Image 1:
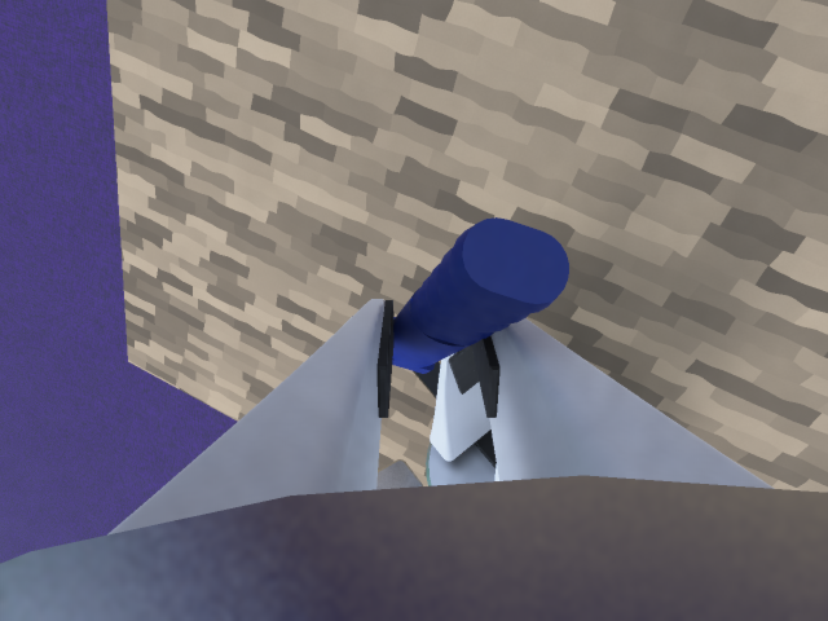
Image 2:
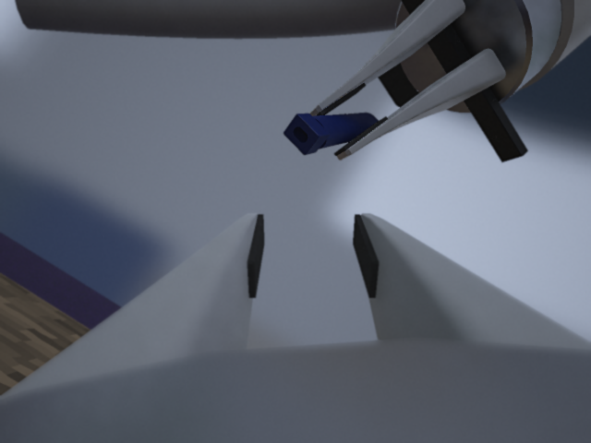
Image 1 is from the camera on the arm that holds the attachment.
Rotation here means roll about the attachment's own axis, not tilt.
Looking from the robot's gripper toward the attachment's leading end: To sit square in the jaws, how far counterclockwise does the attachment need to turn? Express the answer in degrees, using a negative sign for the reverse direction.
15.4

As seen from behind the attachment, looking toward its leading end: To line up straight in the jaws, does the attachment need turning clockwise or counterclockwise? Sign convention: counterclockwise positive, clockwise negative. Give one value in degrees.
15.4

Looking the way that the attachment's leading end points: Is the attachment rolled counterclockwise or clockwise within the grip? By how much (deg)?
clockwise, 15.4 deg

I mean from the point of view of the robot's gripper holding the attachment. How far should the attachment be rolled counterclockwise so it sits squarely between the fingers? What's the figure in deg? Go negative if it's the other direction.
15.4
